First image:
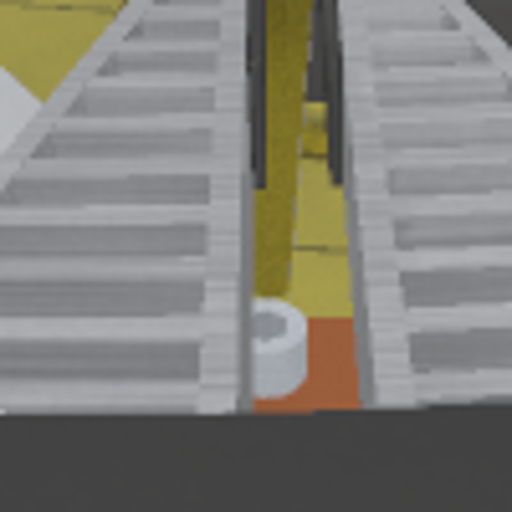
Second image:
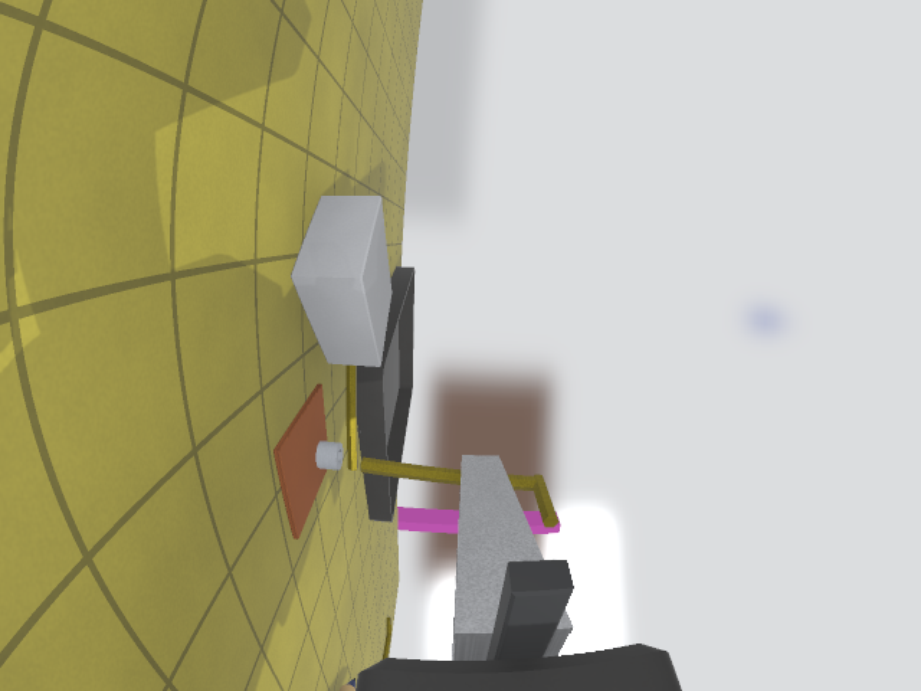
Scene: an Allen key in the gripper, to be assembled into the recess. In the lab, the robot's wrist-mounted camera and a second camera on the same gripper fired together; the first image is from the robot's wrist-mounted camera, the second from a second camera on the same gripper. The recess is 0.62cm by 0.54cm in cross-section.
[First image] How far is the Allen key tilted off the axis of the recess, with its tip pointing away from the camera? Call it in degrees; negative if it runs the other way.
1

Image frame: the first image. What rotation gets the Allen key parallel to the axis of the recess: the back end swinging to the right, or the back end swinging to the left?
Left

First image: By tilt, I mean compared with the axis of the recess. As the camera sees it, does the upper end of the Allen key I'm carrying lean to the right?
Yes

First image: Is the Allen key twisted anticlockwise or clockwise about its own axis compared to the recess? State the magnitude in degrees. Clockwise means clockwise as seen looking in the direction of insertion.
Hard to tell from this view: probably between 32° clockwise and 2° anticlockwise. I'd look again from closer, or from another side.

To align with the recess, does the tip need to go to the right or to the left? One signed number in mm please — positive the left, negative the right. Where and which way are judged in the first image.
1

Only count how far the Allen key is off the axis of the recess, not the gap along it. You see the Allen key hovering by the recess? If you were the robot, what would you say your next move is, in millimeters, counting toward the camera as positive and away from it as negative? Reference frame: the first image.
-3 mm

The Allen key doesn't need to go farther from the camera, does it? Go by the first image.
Yes, it does.
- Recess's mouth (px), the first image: (265, 325)
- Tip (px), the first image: (268, 286)
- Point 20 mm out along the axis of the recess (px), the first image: (262, 201)
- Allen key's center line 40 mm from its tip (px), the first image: (289, 6)
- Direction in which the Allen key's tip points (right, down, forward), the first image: [-0.09, 0.90, 0.43]
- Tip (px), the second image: (361, 464)
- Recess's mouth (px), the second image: (339, 456)
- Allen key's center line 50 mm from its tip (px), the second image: (495, 480)
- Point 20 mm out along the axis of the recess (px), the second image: (391, 461)
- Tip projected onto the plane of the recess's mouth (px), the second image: (338, 462)
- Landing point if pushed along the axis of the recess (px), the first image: (270, 340)
